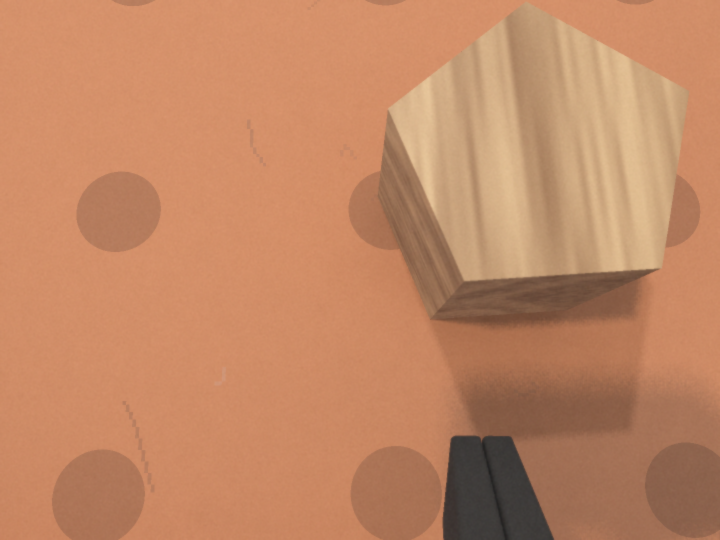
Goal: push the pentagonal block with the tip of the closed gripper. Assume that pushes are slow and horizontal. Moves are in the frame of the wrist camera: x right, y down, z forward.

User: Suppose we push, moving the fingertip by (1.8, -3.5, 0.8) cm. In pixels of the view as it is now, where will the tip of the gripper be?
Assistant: (567, 274)

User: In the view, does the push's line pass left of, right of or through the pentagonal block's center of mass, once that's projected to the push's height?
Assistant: Right of it

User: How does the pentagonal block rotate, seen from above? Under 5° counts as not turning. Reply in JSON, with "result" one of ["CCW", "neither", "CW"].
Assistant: {"result": "CCW"}
